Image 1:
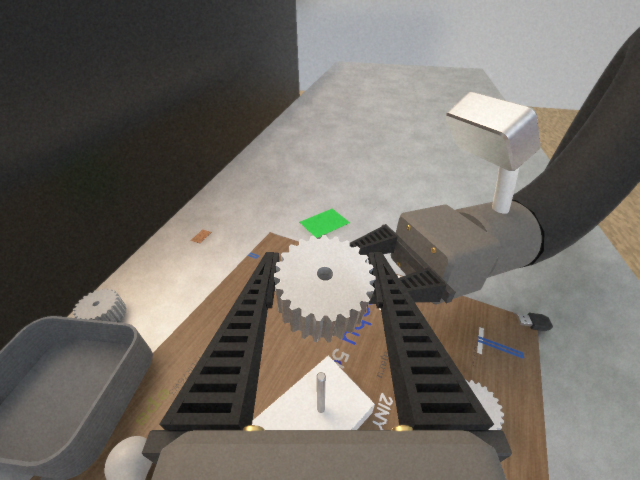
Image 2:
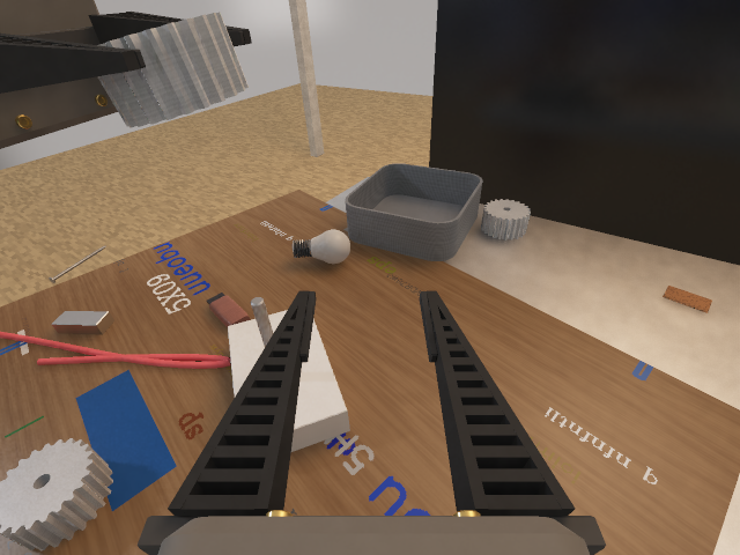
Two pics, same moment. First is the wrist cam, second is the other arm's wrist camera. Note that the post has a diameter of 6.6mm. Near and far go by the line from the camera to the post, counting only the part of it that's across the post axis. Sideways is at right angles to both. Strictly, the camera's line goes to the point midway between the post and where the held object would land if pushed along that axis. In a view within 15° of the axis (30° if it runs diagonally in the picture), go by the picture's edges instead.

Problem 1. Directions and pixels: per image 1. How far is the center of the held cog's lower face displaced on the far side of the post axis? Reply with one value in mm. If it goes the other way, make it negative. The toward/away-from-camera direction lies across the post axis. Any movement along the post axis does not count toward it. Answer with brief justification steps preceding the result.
Image 1: leading end at (321, 298), post at (321, 376)
Image 2: leading end at (189, 104), post at (256, 300)
Let g be the gap along the axis, d the offset away from image 1's camera, and s the offset to the right in image 1
s ≈ 0.1 mm
In image 1 it looks 34.5 mm out along the axis: 0.41 g + 0.91 d = 34.5
In image 2 it looks 73.1 mm out along the axis: 0.78 g - 0.44 d - 0.43 s = 73.1
Solving: g = 91.8 mm, d = -3.5 mm
So: -3.5

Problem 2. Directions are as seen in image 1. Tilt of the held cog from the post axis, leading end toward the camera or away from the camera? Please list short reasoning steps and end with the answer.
If it were straight, the held cog would be seen about 38° from end-on
It's seen about 28° from end-on
Its top leans 38 - 28 = 10° toward the camera, so its leading end points away from the camera
So: Away

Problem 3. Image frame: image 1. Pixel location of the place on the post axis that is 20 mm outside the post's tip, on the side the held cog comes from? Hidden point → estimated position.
(321, 362)

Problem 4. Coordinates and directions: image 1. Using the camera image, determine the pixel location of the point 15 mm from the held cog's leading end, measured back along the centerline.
(323, 282)

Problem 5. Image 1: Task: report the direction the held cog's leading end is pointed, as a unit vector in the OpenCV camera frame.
[-0.06, 0.63, 0.77]

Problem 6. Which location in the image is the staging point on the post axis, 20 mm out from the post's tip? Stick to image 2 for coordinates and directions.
(247, 268)

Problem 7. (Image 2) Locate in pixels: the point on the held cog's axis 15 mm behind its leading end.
(166, 57)

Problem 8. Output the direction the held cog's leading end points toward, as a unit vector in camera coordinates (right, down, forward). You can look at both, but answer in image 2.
[0.23, 0.78, 0.59]

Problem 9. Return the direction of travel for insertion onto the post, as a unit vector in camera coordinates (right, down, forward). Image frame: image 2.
[0.06, 0.79, 0.61]

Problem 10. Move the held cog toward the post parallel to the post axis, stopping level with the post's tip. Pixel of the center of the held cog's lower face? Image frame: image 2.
(251, 299)

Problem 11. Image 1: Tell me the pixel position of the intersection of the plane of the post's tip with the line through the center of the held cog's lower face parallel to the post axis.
(321, 381)

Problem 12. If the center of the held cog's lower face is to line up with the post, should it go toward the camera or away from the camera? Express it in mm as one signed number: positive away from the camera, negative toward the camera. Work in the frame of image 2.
-2.4

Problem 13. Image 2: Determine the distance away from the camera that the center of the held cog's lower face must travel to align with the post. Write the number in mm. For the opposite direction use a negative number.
-2.4
